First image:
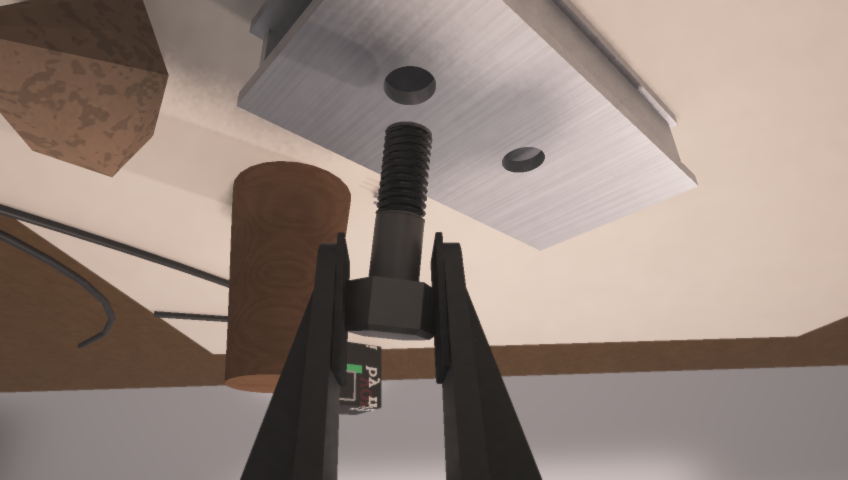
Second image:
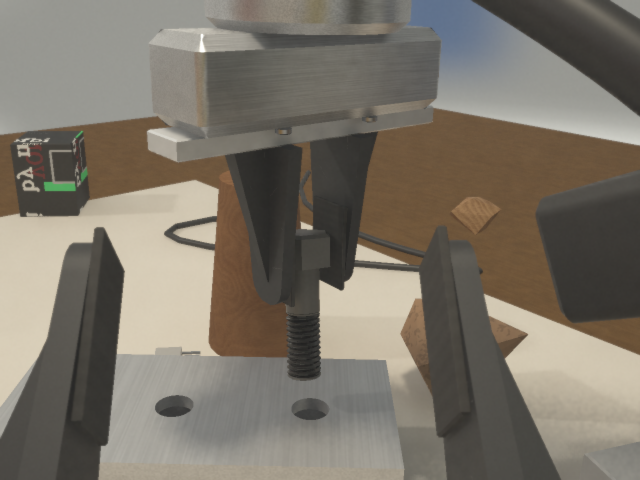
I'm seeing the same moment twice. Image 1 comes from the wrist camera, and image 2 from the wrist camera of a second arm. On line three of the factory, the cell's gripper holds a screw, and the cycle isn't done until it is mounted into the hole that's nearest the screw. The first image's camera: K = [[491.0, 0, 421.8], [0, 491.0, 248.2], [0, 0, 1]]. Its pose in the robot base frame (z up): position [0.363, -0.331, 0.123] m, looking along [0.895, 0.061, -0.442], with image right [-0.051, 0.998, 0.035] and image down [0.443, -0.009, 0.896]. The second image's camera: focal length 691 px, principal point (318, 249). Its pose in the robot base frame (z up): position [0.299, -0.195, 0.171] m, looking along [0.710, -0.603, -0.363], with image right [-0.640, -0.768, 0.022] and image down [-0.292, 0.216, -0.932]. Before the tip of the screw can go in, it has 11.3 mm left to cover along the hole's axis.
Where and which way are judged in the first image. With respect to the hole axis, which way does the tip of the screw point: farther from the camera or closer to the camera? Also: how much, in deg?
11° closer

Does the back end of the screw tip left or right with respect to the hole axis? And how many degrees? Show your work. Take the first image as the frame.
Tip at (409, 132)
50 mm back along its center line: (387, 335)
If it were straight, that would be at (414, 327)
The difference has a component of 28.5 px left
At about 4.71 px/mm, that's 28.5 / 4.71 = 6.1 mm
Its back end leans asin(6.1 / 50) = 7° that way, so its tip points right
Answer: 7° left

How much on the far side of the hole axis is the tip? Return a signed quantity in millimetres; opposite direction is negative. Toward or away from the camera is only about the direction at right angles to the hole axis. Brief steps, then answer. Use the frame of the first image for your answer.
The first image: tip at (409, 132), hole at (409, 86)
The second image: tip at (304, 375), hole at (310, 408)
Let g be the gap along the axis, d the offset away from the first image's camera, and s the offset to the right in the first image
s ≈ -0.5 mm
In the first image it looks 10.9 mm out along the axis: 0.71 g + 0.7 d = 10.9
In the second image it looks -2.3 mm across the axis (right is positive): -0.68 d - 0.73 s = -2.3
Solving: g = 11.5 mm, d = 3.9 mm
Answer: +3.9

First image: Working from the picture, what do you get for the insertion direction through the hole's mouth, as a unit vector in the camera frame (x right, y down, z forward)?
[-0.03, -0.90, 0.44]

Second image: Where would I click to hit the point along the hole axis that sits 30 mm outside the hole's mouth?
(311, 332)

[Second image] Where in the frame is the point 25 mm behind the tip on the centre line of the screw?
(302, 305)

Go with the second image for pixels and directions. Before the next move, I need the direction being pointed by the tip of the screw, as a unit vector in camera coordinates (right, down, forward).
[0.02, 0.99, 0.15]

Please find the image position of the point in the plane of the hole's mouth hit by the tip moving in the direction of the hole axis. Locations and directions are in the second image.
(303, 403)

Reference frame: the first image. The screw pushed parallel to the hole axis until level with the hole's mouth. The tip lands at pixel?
(408, 98)
